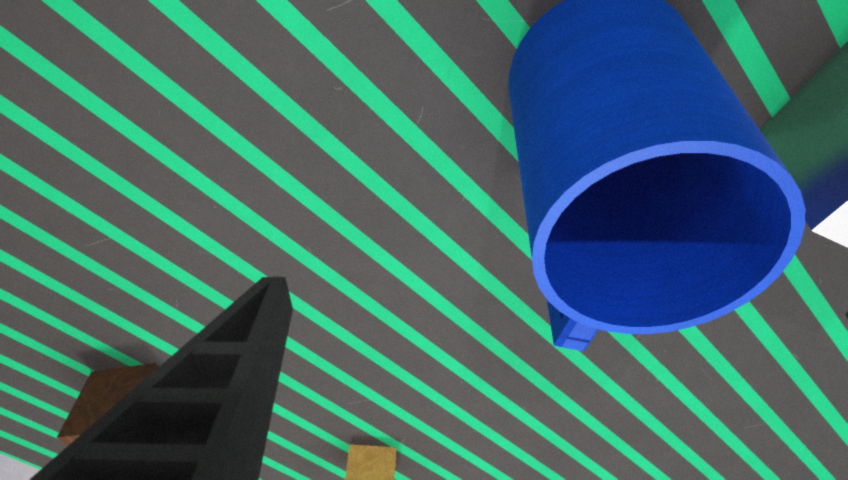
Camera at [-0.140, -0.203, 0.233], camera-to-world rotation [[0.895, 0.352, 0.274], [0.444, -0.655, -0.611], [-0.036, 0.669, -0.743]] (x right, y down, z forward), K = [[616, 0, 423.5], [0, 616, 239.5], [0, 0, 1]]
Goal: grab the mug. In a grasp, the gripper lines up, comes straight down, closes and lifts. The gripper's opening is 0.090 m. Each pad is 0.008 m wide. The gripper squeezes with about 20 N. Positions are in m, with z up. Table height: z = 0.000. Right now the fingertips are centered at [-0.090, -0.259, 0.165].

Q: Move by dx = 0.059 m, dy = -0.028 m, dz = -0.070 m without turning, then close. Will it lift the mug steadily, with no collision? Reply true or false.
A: true

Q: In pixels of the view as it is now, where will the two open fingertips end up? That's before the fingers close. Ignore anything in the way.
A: [494, 242] and [800, 244]

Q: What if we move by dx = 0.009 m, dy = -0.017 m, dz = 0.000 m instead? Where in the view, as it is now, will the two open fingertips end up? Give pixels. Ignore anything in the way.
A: [306, 364] and [807, 371]
